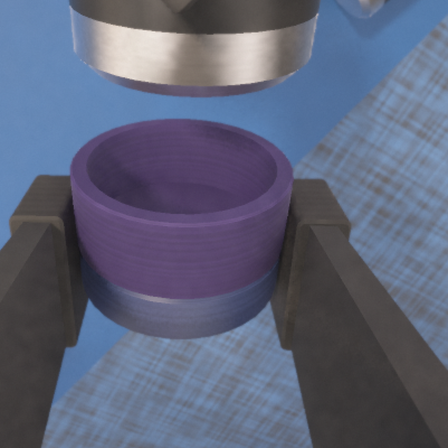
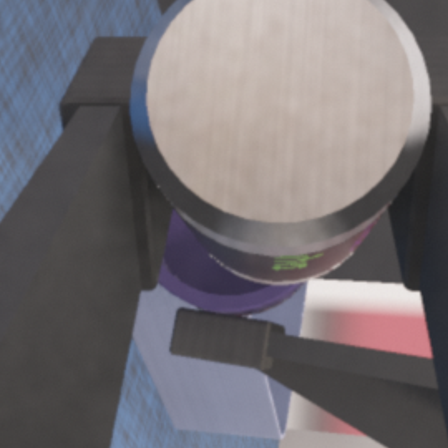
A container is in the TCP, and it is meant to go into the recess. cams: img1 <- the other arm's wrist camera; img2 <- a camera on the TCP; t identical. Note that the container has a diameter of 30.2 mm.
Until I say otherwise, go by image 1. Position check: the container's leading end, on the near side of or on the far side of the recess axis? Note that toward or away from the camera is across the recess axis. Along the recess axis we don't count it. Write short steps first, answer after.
Leading end at x=191, y=60, recess at x=182, y=162
Gap along the axis ≈ 19.7 mm
Pushed straight in, it lands at x=187, y=190
Its miss has a component of 27.8 px to the near side
Scale that way ≈ 3.04 px/mm
Offset = 27.8 / 3.04 = 9.1 mm
Final answer: Near side
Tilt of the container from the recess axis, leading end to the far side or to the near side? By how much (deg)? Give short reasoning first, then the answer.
If it were straight, the container would be seen about 73° from end-on
It's seen about 73° from end-on
Its tail end leans 73 - 73 = 0°
Final answer: 0 degrees
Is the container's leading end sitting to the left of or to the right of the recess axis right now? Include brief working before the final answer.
Leading end at x=191, y=60, recess at x=182, y=162
Gap along the axis ≈ 19.7 mm
Pushed straight in, it lands at x=187, y=190
Its miss has a component of 5.9 px right
Scale that way ≈ 6.2 px/mm
Offset = 5.9 / 6.2 = 1.0 mm
Final answer: Right
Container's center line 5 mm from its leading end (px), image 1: x=193, y=20
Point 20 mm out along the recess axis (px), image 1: x=185, y=38
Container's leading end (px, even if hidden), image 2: x=280, y=188
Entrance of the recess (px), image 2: x=230, y=206
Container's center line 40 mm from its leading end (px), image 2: x=280, y=115
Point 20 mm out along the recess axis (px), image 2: x=222, y=184
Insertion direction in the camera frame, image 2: [0.00, 0.27, 0.96]
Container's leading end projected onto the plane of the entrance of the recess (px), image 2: x=280, y=210
